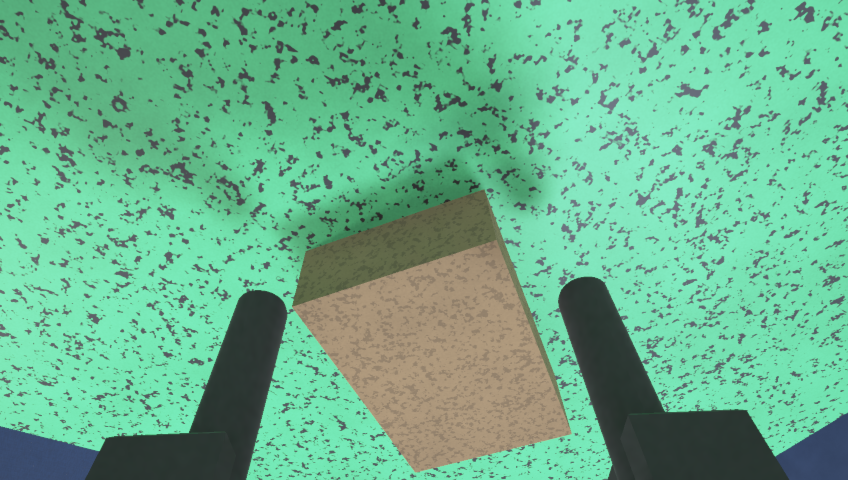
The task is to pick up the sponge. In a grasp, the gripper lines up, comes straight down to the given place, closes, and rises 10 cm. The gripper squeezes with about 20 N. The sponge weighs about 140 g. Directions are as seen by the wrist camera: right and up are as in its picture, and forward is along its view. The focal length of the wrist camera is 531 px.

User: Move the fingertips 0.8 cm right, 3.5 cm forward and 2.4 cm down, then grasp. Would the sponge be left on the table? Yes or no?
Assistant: No
